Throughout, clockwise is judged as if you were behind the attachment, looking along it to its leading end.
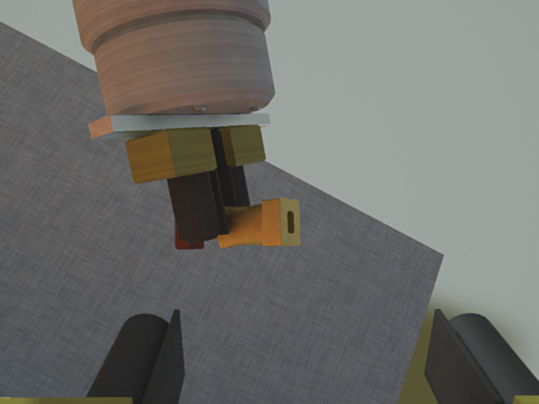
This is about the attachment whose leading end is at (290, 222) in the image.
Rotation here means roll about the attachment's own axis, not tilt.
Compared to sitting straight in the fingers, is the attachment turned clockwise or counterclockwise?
Counterclockwise
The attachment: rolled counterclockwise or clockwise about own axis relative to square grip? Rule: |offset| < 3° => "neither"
Counterclockwise
